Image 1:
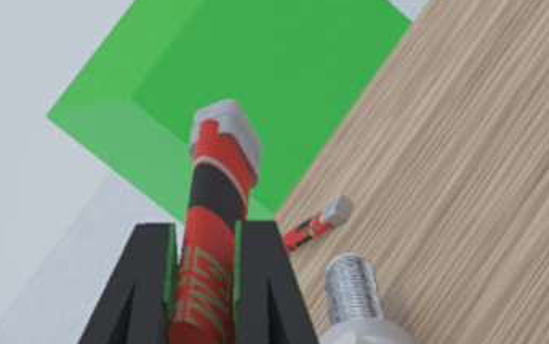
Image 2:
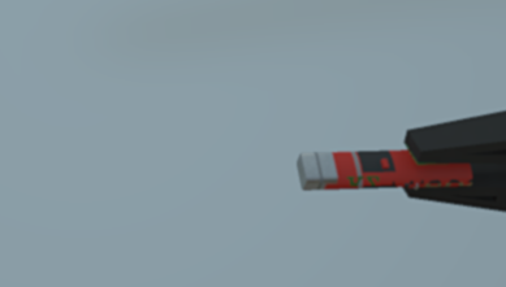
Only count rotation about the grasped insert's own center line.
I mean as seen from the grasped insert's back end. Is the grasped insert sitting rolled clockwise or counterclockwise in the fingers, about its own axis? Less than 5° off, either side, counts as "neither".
Counterclockwise

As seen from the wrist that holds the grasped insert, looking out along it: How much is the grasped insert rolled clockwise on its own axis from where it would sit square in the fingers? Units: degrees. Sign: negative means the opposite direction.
-23.6

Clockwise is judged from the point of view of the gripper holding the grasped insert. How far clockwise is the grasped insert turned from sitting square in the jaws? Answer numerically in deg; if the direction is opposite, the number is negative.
-23.6
